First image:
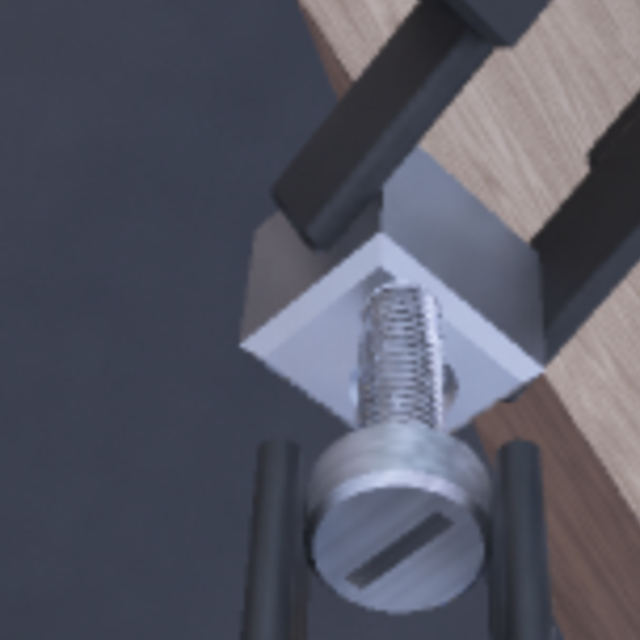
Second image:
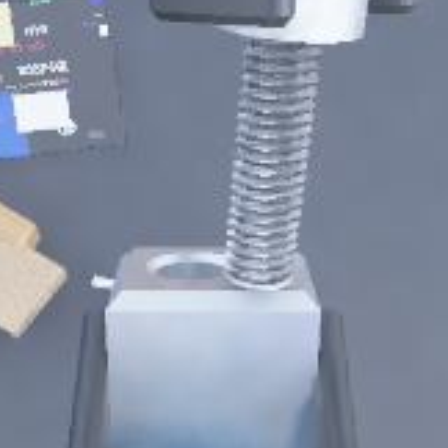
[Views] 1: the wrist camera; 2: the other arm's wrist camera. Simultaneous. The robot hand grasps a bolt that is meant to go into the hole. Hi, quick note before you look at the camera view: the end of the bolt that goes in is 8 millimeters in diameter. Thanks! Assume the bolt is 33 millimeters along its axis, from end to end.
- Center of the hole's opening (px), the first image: [403, 387]
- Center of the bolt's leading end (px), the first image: [401, 314]
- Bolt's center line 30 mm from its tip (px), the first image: [398, 523]
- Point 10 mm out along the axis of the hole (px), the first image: [400, 459]
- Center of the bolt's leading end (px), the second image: [257, 276]
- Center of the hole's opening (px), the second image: [192, 265]
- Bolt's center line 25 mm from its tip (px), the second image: [283, 44]
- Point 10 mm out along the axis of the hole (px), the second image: [191, 182]
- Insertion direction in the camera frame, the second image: [0.00, 0.90, 0.43]
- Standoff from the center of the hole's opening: 1 mm
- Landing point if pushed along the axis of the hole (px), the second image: [257, 284]
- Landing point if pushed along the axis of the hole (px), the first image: [401, 308]
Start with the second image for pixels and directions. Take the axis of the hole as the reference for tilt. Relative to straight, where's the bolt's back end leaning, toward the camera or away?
It's leaning toward the camera.
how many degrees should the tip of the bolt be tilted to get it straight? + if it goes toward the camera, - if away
+6°
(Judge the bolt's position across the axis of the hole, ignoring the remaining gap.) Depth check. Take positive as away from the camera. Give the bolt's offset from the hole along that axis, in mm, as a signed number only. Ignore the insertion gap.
-7
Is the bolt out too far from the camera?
No
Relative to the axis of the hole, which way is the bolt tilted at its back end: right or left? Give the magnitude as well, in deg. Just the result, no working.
Right, 4°
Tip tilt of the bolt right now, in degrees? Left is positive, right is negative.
+4°
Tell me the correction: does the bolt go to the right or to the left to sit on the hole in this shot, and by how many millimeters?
To the left, 8 millimeters
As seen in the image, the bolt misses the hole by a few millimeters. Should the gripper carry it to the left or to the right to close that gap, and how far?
To the left, 8 mm
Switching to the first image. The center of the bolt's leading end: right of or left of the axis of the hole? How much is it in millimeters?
0 mm
